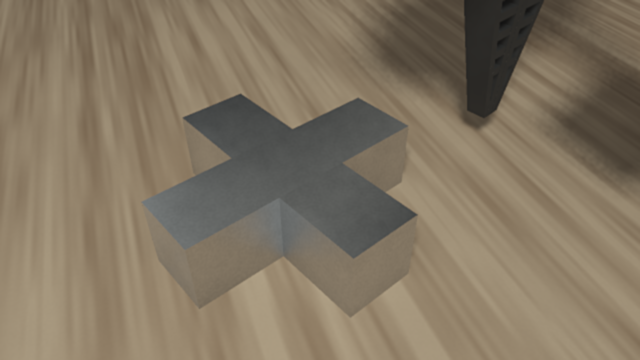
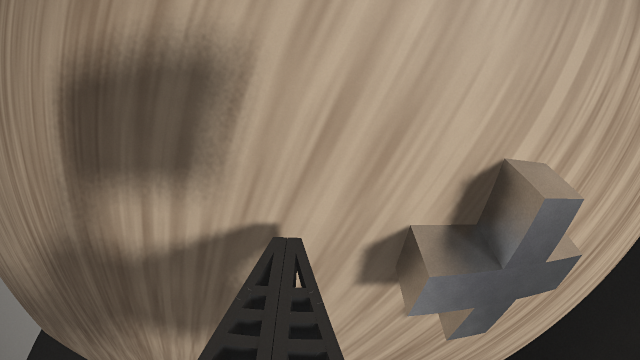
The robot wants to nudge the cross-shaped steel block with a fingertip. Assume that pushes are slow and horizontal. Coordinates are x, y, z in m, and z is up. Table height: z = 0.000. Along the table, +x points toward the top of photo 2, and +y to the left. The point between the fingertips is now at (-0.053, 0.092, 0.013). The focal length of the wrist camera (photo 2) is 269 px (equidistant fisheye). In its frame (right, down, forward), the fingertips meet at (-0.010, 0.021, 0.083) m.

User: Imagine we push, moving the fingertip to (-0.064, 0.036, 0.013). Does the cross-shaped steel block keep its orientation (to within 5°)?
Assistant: Yes

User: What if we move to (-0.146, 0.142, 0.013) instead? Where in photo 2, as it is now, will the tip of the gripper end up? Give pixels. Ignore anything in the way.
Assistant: (220, 347)

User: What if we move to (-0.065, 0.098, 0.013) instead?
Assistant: (273, 270)

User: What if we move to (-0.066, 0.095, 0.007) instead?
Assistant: (284, 261)

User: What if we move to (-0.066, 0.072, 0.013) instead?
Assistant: (349, 271)
